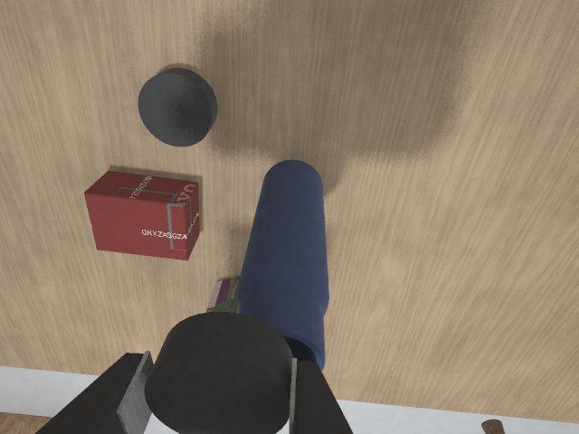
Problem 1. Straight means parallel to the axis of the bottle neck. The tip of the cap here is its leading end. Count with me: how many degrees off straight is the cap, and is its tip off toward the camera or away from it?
3 degrees, away from the camera.

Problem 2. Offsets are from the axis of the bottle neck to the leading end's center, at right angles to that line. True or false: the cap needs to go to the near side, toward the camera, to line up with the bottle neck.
False

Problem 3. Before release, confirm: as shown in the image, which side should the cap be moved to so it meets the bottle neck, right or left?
Right

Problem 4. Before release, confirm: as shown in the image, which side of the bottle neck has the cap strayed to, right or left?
Left

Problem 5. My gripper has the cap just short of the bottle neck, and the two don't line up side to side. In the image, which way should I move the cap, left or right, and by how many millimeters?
Right, 13.0 mm
